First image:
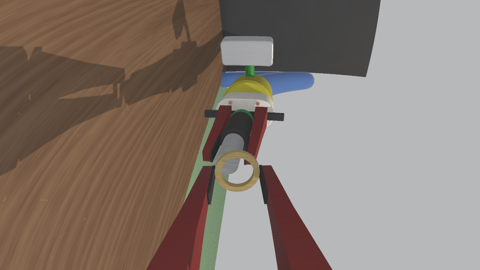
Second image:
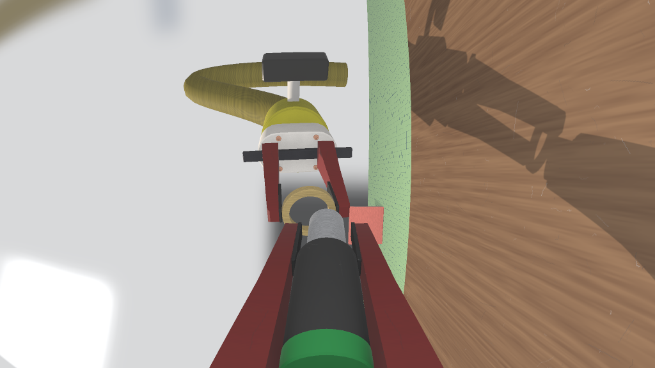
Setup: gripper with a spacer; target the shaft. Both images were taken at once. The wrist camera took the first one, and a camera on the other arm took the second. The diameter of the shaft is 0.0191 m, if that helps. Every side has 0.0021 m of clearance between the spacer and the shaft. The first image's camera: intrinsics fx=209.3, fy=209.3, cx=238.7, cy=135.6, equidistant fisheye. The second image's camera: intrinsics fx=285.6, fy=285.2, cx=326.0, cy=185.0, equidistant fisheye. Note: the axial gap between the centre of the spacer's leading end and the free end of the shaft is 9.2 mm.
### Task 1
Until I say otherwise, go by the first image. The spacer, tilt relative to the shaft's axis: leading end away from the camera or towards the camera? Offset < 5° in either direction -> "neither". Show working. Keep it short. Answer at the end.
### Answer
Leading end at (237, 169)
10 mm back along its center line: (237, 176)
If it were straight, that would be at (234, 178)
The difference has a component of 1.8 px towards the camera
At about 1.16 px/mm, that's 1.8 / 1.16 = 1.6 mm
Its tail end leans asin(1.6 / 10) = 9° that way, so its leading end points away from the camera
Final answer: away
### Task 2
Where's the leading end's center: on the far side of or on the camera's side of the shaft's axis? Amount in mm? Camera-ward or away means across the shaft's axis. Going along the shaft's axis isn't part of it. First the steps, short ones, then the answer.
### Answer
The first image: leading end at (237, 169), shaft at (226, 164)
The second image: leading end at (309, 213), shaft at (326, 224)
Let g be the gap along the axis, d the offset away from the first image's camera, and s the offset to the right in the first image
s ≈ 9.1 mm
In the first image it looks 1.3 mm out along the axis: 0.57 g + 0.82 d - 0.04 s = 1.3
In the second image it looks 5.9 mm out along the axis: 0.46 g - 0.85 d - 0.24 s = 5.9
Solving: g = 9.3 mm, d = -4.5 mm
Final answer: camera's side, 4.5 mm
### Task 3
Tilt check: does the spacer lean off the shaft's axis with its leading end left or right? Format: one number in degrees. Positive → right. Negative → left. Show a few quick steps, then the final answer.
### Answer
Leading end at (237, 169)
10 mm back along its center line: (237, 176)
If it were straight, that would be at (234, 178)
The difference has a component of 1.8 px right
At about 1.47 px/mm, that's 1.8 / 1.47 = 1.2 mm
Its tail end leans asin(1.2 / 10) = 7° that way, so its leading end points left
Final answer: -7
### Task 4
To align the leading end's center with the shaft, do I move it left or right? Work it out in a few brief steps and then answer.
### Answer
Leading end at (237, 169), shaft at (226, 164)
Gap along the axis ≈ 9.2 mm
Pushed straight on, it lands at (238, 163)
Its miss has a component of 11.9 px right
Scale that way ≈ 1.31 px/mm
Offset = 11.9 / 1.31 = 9.1 mm
Final answer: left
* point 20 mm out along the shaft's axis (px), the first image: (220, 179)
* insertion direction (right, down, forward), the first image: [0.14, -0.42, 0.90]
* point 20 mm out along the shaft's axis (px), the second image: (326, 209)
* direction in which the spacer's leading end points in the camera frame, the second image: [0.16, 0.44, -0.88]
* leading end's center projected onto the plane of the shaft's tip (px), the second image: (308, 221)
